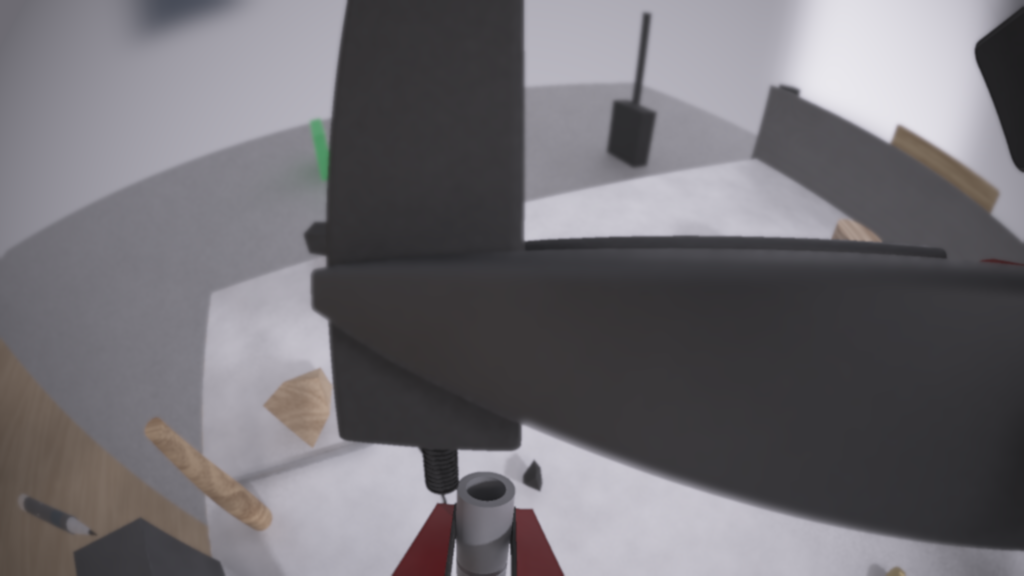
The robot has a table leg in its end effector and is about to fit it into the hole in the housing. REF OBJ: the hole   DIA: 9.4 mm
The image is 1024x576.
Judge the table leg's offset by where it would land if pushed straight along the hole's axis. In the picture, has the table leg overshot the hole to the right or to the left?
It has overshot to the left.

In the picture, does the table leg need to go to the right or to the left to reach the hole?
It needs to go to the right.

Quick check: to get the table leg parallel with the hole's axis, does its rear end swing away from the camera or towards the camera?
Away

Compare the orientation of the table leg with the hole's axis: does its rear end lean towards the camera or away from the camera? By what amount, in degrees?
Towards, 4°
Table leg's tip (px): (442, 484)
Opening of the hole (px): (486, 488)
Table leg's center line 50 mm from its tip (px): (434, 267)
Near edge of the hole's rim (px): (486, 501)
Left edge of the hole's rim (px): (465, 487)
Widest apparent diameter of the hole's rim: 40 px
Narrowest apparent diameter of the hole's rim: 24 px
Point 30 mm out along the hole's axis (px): (493, 371)
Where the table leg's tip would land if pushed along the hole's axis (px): (442, 488)
